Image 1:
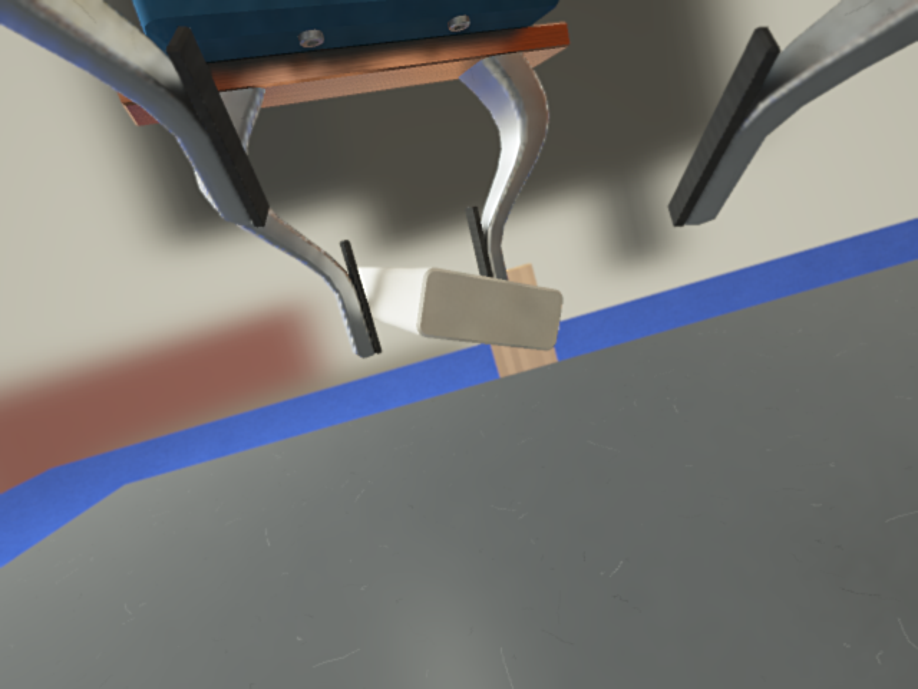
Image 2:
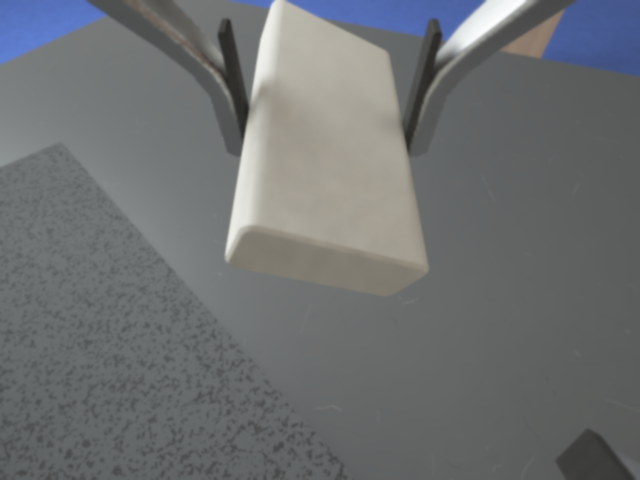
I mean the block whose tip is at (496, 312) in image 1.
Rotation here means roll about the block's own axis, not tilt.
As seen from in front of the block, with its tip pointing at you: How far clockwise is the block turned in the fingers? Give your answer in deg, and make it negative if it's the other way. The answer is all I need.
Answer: +24.8
